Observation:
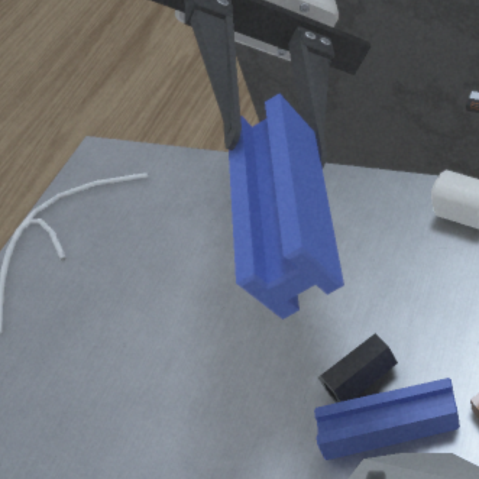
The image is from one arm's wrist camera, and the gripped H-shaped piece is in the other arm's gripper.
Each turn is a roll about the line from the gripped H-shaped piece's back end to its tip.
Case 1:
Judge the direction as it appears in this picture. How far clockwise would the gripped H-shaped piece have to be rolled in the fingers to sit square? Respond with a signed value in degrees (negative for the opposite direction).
-31
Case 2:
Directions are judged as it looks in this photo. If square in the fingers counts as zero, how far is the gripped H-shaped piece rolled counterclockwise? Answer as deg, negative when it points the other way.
-31
